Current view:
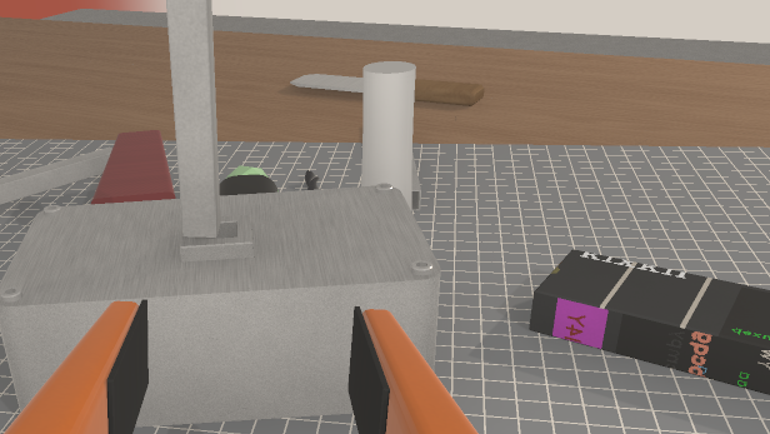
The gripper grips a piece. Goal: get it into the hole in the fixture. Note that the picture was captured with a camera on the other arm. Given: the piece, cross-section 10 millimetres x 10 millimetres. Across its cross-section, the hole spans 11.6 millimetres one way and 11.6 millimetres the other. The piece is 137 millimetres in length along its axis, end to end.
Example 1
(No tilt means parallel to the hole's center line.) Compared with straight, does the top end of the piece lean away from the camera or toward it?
toward

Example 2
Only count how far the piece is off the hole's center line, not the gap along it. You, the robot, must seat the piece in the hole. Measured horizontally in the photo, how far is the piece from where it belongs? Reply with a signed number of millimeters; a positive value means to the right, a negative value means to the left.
-4 mm

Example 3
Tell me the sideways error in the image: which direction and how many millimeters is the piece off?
Left, 4 mm

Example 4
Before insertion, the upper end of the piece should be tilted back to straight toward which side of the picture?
Left

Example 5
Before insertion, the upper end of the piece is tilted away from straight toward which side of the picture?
Right

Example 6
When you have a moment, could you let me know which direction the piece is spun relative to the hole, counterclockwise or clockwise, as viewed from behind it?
Clockwise

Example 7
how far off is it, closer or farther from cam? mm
closer, 3 mm

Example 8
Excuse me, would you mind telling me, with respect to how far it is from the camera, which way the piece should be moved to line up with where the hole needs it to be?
Farther from the camera

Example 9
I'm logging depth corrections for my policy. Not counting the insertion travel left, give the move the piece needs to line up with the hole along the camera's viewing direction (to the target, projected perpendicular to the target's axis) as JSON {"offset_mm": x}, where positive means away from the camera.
{"offset_mm": 3}
